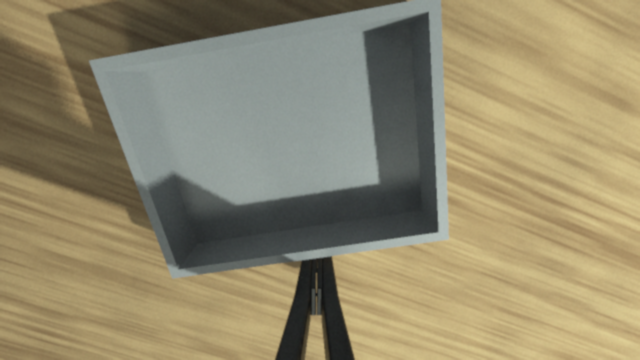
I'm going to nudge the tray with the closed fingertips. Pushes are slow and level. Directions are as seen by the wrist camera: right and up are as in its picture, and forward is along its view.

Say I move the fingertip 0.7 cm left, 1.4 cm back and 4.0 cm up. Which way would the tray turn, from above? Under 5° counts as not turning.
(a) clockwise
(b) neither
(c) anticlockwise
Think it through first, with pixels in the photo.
The push goes from (317, 266) to (300, 186).
In the photo, it goes mostly up.
The center of mass is at (290, 148).
The push's line passes through the center of mass.
Pushing up, through the center of mass, slides it with almost no turn.
Answer: b
